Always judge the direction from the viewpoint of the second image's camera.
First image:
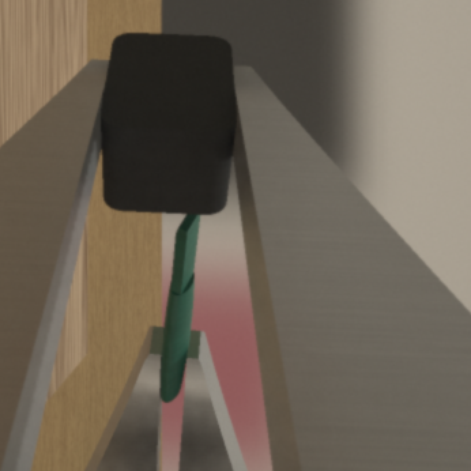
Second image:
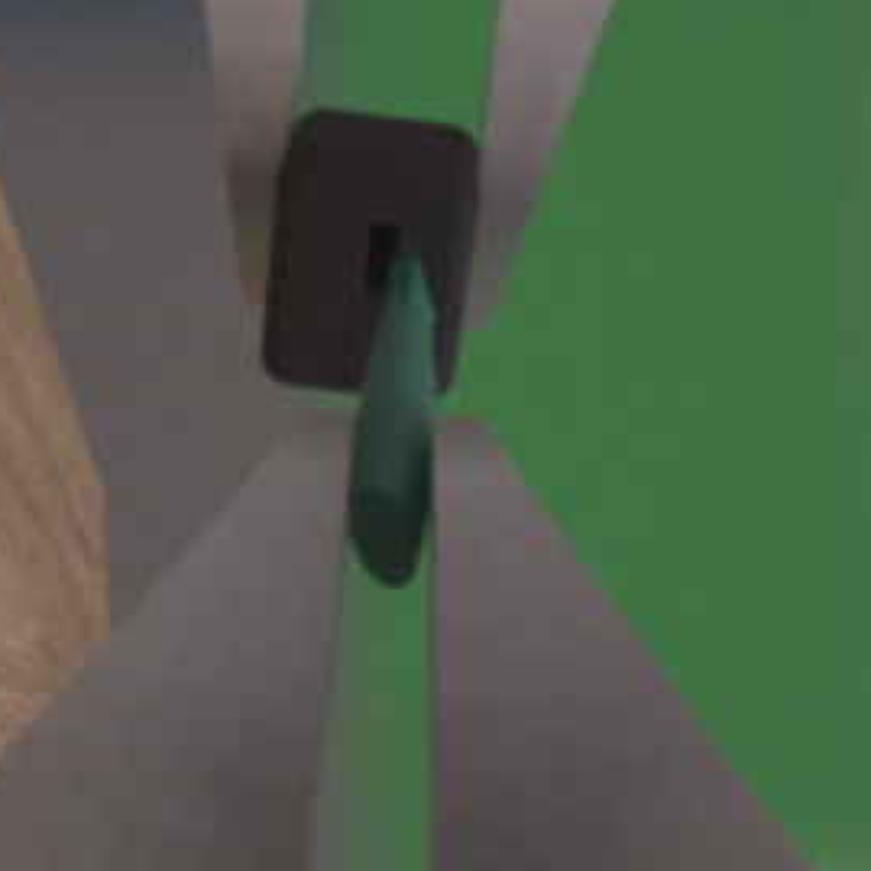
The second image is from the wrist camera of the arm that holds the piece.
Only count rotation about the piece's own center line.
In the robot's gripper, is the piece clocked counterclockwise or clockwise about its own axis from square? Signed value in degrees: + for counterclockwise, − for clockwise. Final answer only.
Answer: +20
